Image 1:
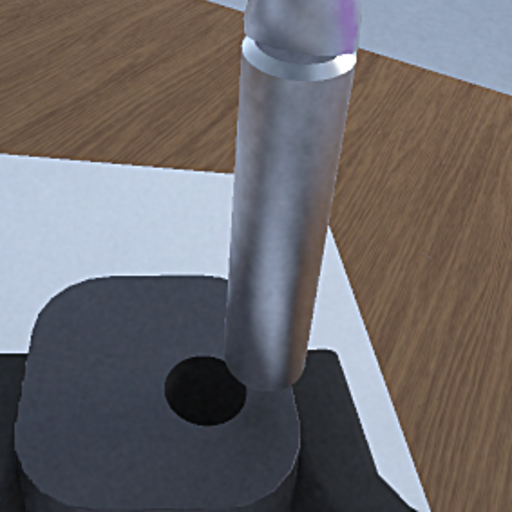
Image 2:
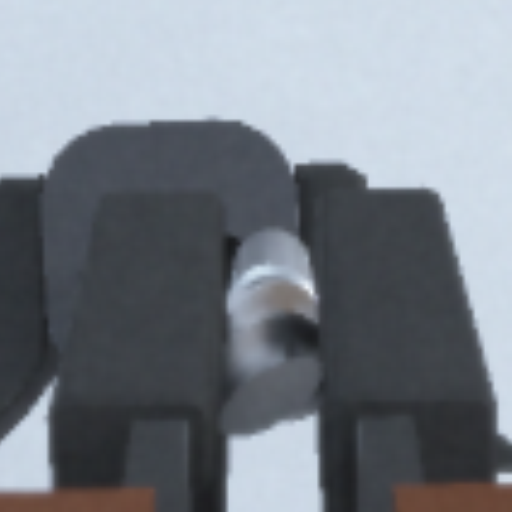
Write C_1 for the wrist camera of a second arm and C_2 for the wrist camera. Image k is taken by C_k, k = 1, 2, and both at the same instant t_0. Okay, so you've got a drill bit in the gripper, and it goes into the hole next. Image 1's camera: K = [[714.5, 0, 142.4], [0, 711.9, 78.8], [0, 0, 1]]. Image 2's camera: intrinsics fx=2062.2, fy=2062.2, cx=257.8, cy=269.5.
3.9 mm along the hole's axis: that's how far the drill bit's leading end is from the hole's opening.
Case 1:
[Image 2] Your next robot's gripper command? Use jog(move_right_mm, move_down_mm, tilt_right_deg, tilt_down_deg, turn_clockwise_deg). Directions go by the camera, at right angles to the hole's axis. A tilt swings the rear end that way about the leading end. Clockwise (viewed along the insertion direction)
jog(-5.7, 0.6, 0, -6, 0)
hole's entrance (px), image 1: [205, 389]
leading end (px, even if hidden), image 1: [263, 359]
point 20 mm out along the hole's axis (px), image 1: [209, 237]
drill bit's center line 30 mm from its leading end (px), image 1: [290, 121]
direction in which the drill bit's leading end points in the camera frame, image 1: [0.03, 0.82, 0.57]
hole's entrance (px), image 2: [218, 271]
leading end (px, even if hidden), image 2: [272, 266]
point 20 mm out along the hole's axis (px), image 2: [213, 271]
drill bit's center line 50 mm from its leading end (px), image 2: [271, 330]
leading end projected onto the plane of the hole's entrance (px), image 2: [272, 266]
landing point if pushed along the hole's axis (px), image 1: [261, 385]
